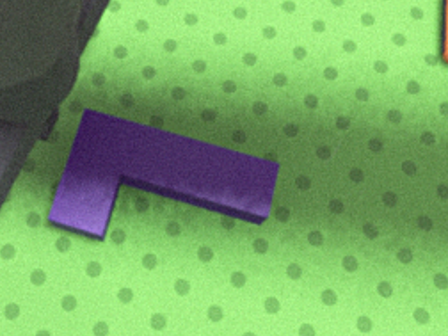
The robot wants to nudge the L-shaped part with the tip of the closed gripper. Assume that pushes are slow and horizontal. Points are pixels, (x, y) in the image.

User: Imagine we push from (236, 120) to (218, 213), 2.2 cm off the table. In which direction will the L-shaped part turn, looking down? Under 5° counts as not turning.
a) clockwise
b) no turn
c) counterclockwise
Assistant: a
